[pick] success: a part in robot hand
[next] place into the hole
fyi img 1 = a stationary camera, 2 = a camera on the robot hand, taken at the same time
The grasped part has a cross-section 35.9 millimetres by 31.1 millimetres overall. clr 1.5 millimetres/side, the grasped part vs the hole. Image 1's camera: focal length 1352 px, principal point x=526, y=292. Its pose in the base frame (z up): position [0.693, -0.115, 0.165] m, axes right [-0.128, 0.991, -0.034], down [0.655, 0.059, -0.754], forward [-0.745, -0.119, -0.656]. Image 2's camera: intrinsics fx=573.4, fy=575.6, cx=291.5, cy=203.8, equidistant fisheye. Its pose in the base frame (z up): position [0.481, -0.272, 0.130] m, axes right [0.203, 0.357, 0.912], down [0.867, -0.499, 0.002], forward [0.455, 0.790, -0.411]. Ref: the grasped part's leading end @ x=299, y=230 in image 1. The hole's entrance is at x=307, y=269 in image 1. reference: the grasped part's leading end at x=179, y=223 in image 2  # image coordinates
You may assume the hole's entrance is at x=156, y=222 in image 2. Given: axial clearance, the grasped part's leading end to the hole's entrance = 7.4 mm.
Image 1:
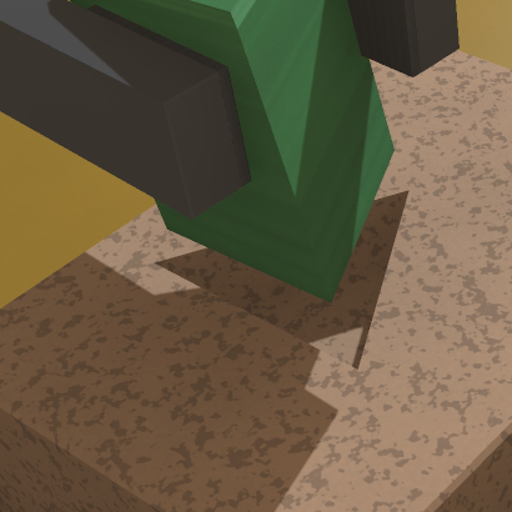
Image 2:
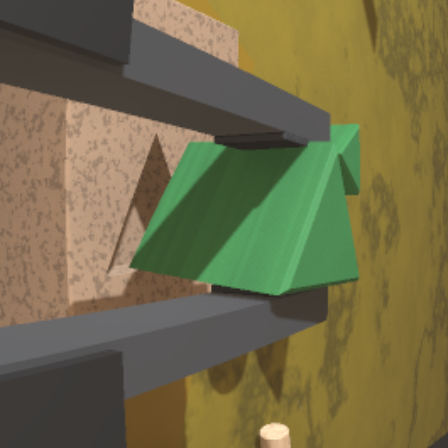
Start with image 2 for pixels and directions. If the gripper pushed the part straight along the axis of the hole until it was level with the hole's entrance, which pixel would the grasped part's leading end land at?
x=156, y=222
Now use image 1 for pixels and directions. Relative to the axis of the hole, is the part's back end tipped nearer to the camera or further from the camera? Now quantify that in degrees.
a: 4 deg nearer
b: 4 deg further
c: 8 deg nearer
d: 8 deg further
b
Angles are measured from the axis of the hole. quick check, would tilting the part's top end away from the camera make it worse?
yes
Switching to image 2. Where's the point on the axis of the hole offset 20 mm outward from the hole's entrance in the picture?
x=221, y=224
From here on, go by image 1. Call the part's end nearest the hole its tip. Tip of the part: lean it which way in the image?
Left
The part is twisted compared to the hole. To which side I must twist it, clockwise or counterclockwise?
Counterclockwise
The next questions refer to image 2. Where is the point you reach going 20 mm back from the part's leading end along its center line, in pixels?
x=242, y=230
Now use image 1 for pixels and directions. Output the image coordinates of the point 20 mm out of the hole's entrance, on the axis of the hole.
x=287, y=159
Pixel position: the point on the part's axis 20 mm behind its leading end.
x=259, y=114
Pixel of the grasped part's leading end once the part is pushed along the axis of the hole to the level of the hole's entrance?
x=306, y=269
